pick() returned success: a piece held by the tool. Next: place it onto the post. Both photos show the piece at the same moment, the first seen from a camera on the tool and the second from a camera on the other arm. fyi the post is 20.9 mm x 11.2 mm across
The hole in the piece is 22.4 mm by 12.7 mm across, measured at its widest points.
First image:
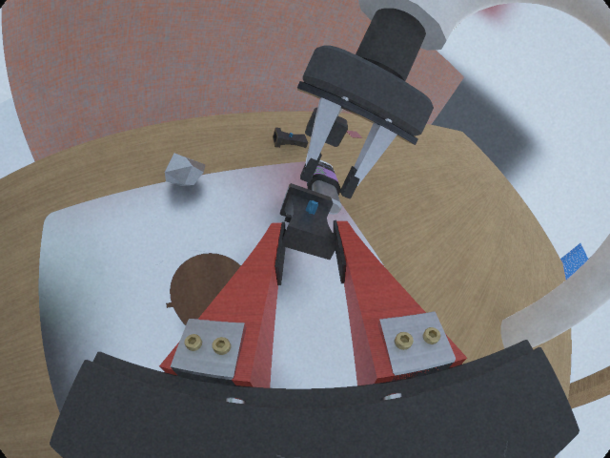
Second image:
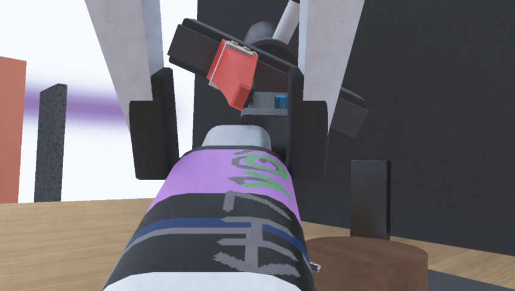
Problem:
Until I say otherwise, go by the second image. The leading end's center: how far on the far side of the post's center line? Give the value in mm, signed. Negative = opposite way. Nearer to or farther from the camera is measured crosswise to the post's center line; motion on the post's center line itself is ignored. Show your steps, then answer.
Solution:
The second image: leading end at (284,144), post at (238,140)
The first image: leading end at (305,203), post at (327,206)
Let g be the gap along the axis, d the offset away from the second image's camera, and s the offset to the right in the second image
s ≈ 15.3 mm
In the second image it looks 1.2 mm out along the axis: 0.29 g - 0.93 d + 0.2 s = 1.2
In the first image it looks -4.7 mm out along the axis: 0.44 g + 0.72 d - 0.54 s = -4.7
Solving: g = 3.2 mm, d = 3.0 mm
=> 3.0
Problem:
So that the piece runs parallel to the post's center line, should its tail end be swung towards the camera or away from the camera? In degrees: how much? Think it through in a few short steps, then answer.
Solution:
Leading end at (284,144)
50 mm back along its center line: (276,105)
If it were straight, that would be at (277,111)
The difference has a component of 6.8 px towards the camera
At about 2.13 px/mm, that's 6.8 / 2.13 = 3.2 mm
Its tail end leans asin(3.2 / 50) = 4° that way, so its leading end points away from the camera
=> away, 4 degrees
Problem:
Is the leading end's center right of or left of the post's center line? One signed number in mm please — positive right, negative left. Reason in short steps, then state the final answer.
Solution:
Leading end at (284,144), post at (238,140)
Gap along the axis ≈ 3.2 mm
Pushed straight on, it lands at (285,147)
Its miss has a component of 46.7 px right
Scale that way ≈ 3.06 px/mm
Offset = 46.7 / 3.06 = 15.3 mm
=> 15.3
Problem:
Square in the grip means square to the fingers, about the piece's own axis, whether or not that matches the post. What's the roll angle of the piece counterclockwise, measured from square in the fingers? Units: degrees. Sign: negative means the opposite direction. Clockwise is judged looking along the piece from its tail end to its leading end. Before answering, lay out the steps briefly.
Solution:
Across its leading end, its midline runs from (240,143) to (328,145)
Square in the fingers, that would run from (243,127) to (323,160)
So it's rolled about 23° clockwise
=> -23
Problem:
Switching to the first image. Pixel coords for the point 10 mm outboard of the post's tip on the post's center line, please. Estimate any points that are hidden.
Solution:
(329,212)
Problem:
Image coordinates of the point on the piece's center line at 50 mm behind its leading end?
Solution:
(309,242)
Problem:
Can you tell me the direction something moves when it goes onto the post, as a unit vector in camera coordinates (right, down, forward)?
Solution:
[0.00, -0.51, 0.86]
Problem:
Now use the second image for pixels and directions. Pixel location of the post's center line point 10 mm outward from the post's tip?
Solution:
(239,132)
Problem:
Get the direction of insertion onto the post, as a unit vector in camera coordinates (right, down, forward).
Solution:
[0.00, 0.30, -0.95]
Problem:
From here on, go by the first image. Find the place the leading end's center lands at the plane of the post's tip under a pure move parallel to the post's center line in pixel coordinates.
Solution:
(305,201)
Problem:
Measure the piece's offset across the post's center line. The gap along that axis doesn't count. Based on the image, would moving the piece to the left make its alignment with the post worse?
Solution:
Yes
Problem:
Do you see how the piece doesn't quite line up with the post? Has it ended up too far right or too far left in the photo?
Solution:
It's ended up too far left.
